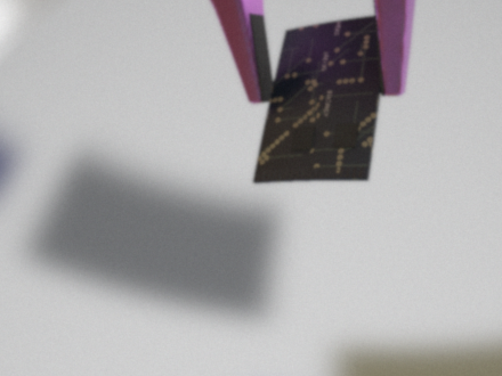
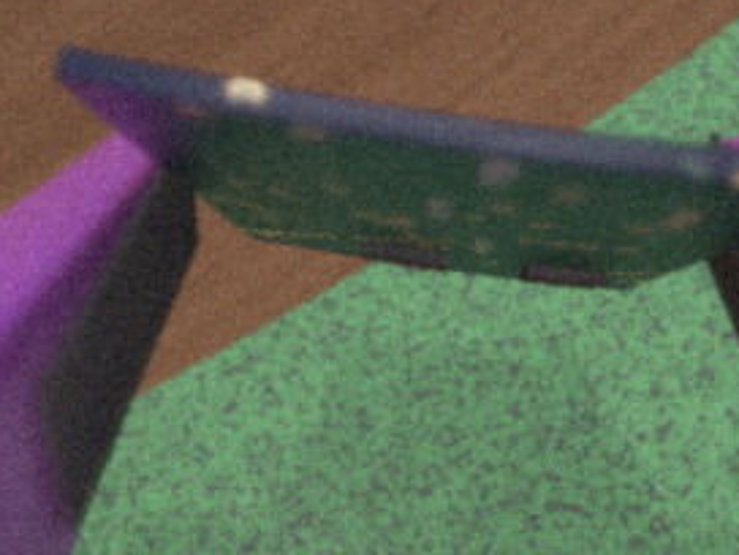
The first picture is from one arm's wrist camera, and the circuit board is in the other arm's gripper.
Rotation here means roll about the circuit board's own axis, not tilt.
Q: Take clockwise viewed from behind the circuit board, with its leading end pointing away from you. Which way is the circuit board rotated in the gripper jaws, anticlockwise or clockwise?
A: Clockwise
